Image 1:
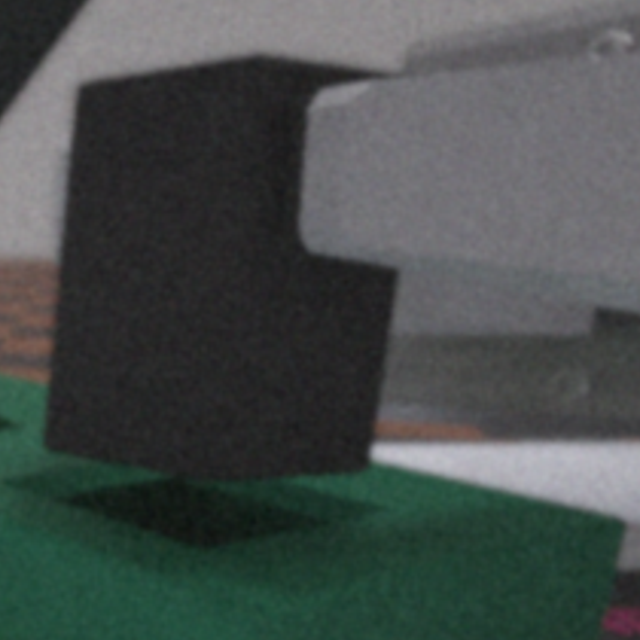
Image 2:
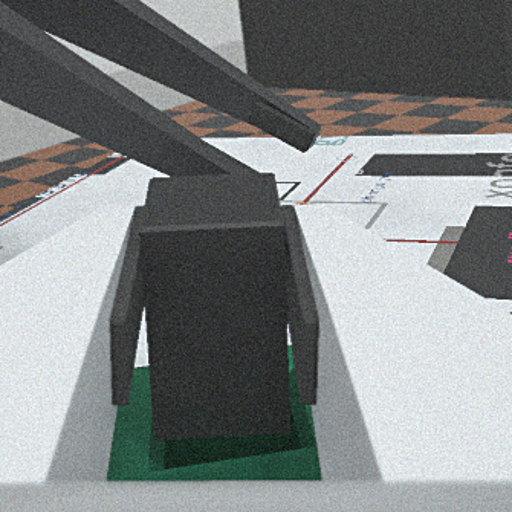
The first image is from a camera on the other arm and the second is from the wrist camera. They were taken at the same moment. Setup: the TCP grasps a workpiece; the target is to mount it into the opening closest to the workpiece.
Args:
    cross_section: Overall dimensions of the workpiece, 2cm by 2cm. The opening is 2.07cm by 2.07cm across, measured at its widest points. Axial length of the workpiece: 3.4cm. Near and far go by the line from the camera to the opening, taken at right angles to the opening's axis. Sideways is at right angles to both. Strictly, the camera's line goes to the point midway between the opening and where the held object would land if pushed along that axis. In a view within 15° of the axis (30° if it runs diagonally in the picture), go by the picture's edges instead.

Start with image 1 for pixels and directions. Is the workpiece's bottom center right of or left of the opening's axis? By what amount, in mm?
1 mm right

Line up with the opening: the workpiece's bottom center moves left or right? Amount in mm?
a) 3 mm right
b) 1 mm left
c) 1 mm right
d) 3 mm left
b

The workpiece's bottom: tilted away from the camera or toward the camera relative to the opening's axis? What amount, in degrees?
7° toward

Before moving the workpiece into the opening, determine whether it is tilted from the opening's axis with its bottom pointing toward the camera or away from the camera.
toward
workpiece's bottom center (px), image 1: (199, 462)
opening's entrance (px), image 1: (184, 494)
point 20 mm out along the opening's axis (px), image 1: (212, 277)
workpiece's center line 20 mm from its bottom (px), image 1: (225, 241)
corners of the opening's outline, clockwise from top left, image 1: (23, 482), (173, 457), (356, 506), (199, 540)
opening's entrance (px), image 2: (227, 413)
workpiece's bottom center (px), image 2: (221, 398)
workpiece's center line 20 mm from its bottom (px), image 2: (216, 283)
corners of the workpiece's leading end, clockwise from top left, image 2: (164, 367), (277, 361), (286, 434), (158, 440)
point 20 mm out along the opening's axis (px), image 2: (211, 295)
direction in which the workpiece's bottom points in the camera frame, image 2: [0.04, 0.97, 0.24]
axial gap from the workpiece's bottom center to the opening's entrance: 3 mm
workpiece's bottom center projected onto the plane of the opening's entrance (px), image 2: (224, 416)
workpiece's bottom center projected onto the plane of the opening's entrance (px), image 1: (195, 494)
